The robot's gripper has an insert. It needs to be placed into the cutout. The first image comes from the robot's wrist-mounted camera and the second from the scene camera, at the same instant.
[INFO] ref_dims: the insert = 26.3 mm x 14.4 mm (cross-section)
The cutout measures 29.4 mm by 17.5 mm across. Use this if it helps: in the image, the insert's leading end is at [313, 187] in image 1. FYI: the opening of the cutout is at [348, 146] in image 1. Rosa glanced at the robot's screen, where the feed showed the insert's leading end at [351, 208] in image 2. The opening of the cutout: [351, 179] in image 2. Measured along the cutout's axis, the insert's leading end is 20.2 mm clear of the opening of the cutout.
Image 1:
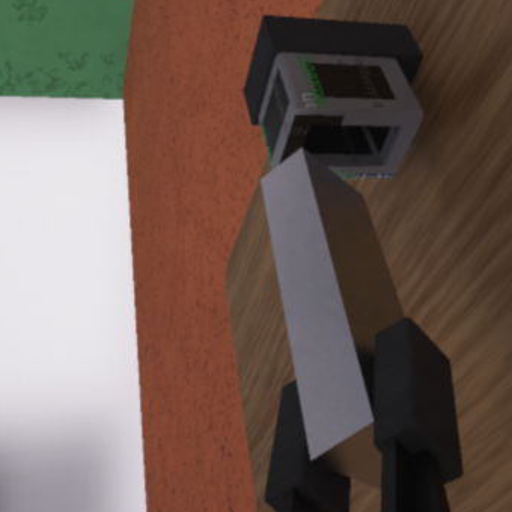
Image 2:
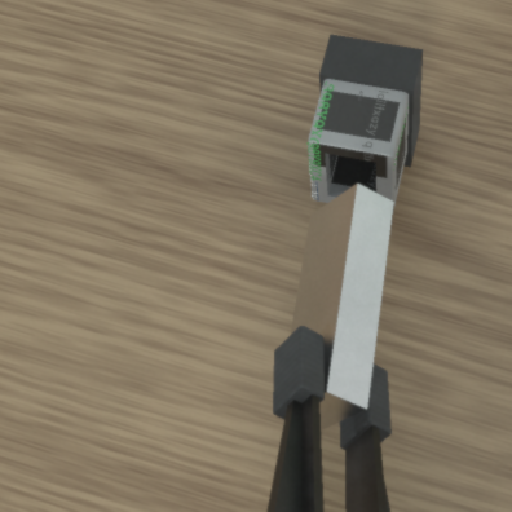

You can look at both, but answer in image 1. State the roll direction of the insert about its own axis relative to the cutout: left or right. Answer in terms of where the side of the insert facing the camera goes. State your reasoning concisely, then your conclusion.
Across its tip, its midline runs from [293, 203] to [333, 172]
Matched to the cutout, that would run from [307, 207] to [319, 167]
So it's rolled about 36° right
Answer: right
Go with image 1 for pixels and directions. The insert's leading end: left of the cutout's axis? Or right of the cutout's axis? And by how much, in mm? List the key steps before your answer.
Tip at [313, 187], cutout at [348, 146]
Gap along the axis ≈ 20.2 mm
Pushed straight in, it lands at [296, 134]
Its miss has a component of 45.3 px left
Scale that way ≈ 3.4 px/mm
Offset = 45.3 / 3.4 = 13.3 mm
Answer: left, 13.3 mm
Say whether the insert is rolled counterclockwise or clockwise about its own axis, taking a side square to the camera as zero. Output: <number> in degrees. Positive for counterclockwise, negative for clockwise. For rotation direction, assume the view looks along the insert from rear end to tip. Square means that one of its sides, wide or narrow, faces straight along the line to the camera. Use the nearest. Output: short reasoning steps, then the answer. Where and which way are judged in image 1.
Across its tip, its midline runs from [293, 203] to [333, 172]
Square to the camera, that would run from [287, 194] to [339, 180]
So it's rolled about 29° counterclockwise
Answer: 29
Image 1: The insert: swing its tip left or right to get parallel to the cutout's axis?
left
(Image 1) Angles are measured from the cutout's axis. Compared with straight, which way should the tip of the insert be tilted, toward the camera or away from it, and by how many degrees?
Toward the camera, 7°
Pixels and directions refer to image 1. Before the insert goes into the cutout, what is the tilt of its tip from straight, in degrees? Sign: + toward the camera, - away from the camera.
-7°
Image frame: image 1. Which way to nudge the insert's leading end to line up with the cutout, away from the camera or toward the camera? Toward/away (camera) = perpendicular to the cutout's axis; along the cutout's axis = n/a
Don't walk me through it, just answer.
away
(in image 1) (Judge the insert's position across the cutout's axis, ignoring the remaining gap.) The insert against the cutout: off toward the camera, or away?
toward the camera
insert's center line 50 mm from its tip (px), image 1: [357, 355]
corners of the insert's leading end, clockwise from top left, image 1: [260, 179], [301, 147], [363, 195], [323, 224]
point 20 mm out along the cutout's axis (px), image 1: [368, 198]
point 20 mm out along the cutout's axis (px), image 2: [338, 230]
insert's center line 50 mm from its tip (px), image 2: [331, 346]
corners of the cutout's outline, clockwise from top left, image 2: [324, 153], [376, 162], [376, 204], [327, 195]
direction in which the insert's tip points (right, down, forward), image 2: [0.13, -0.80, 0.58]
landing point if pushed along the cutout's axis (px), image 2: [364, 155]
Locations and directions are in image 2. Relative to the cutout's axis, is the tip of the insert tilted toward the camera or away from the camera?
away
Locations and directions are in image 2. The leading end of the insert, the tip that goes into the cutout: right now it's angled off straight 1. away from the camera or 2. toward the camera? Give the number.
1
